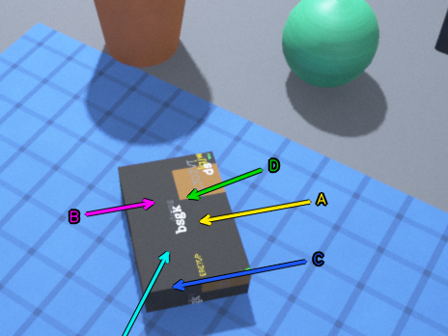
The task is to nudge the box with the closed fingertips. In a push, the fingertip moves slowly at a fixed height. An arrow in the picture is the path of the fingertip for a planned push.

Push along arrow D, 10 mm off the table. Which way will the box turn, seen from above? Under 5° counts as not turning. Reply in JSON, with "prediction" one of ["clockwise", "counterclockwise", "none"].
{"prediction": "counterclockwise"}
